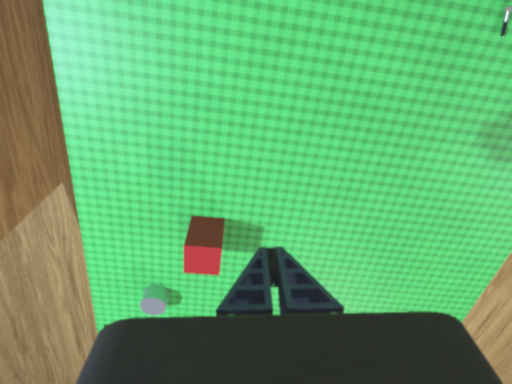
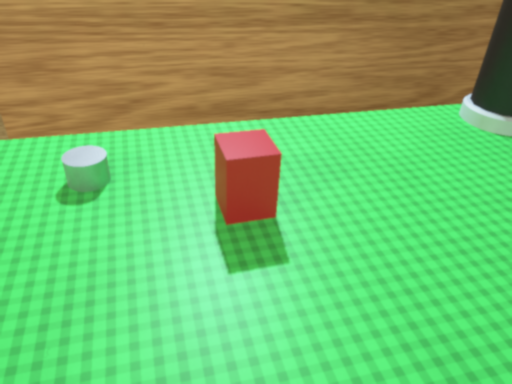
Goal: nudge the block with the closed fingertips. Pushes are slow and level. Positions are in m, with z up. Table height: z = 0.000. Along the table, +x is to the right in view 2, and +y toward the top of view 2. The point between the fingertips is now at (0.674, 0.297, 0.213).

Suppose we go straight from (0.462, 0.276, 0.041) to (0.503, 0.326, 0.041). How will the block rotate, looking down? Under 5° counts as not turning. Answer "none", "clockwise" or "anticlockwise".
clockwise

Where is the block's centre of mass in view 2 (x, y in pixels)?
(245, 176)
